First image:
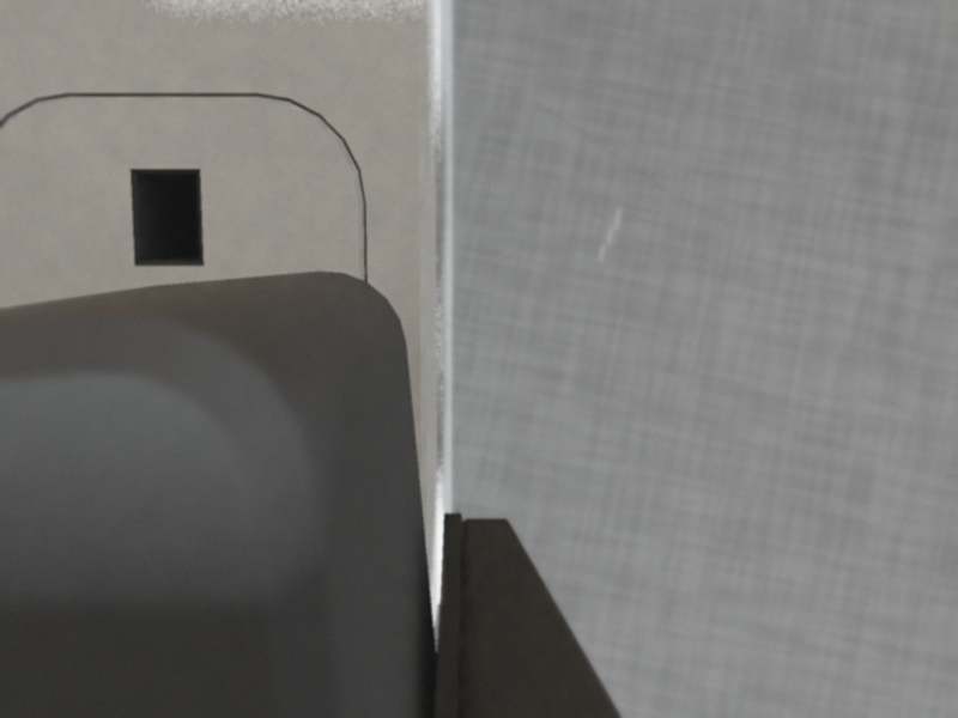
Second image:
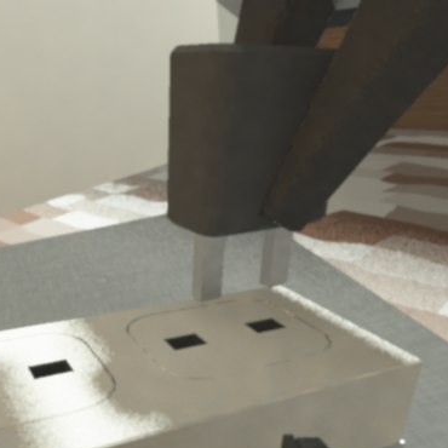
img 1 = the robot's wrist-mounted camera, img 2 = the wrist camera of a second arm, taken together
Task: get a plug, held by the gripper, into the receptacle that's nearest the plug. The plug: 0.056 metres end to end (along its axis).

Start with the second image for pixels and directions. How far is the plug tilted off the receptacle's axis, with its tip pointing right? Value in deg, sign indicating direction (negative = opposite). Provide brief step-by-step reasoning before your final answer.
Tip at (240, 291)
50 mm back along its center line: (259, 78)
If it were straight, that would be at (259, 78)
The difference has a component of 0.0 px left
At about 4.6 px/mm, that's 0.0 / 4.6 = 0.0 mm
Its tail end leans asin(0.0 / 50) = 0° that way
Answer: 0
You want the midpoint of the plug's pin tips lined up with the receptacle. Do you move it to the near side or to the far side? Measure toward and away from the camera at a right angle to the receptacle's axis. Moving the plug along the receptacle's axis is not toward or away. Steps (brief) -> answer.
The second image: tip at (240, 291), receptacle at (226, 333)
The first image: tip at (320, 490), receptacle at (172, 342)
Let g be the gap along the axis, d the offset away from the second image's camera, and s the offset to the right in the second image
s ≈ 2.6 mm
In the second image it looks 11.2 mm out along the axis: 0.9 g + 0.43 d = 11.2
In the first image it looks 16.1 mm across the axis (down is positive): 0.8 d + 0.6 s = 16.1
Solving: g = 3.8 mm, d = 18.2 mm
Answer: near side
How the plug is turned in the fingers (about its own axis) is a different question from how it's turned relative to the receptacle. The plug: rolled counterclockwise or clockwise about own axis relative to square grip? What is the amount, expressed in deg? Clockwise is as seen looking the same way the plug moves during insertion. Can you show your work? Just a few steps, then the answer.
Across its tip, its midline runs from (195, 301) to (281, 282)
Square in the fingers, that would run from (193, 299) to (284, 284)
So it's rolled about 5° counterclockwise
Answer: counterclockwise, 5°
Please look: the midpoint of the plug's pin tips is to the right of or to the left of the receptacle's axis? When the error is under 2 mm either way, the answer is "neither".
right
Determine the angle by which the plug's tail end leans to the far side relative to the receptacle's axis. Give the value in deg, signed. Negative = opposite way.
0
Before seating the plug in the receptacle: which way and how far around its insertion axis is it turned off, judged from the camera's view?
counterclockwise 5°
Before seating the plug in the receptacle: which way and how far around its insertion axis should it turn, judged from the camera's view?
clockwise 5°
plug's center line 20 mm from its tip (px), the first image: (270, 570)
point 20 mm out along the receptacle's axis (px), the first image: (78, 375)
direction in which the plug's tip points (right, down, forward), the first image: [0.00, -0.13, 0.99]
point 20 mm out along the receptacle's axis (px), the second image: (233, 251)
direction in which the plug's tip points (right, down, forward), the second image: [-0.01, 0.89, 0.46]
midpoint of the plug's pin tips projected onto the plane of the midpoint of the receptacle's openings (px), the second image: (239, 305)
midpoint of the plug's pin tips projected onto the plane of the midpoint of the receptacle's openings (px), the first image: (327, 478)
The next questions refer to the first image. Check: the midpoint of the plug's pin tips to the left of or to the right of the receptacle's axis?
right
